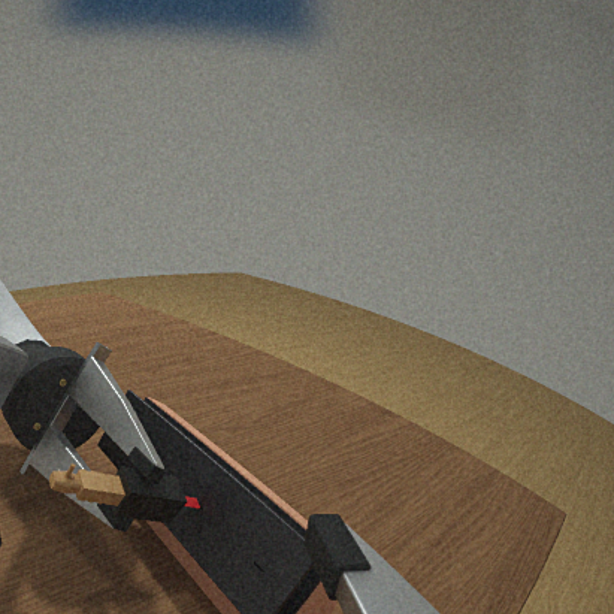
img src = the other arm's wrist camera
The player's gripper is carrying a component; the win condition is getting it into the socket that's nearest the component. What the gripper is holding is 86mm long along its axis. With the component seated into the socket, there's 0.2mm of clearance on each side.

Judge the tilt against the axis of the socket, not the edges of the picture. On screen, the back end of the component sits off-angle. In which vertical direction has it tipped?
Down

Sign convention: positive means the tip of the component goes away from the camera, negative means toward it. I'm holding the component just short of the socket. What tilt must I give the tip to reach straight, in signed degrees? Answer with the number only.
6

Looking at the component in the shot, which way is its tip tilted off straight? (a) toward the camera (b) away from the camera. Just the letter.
a
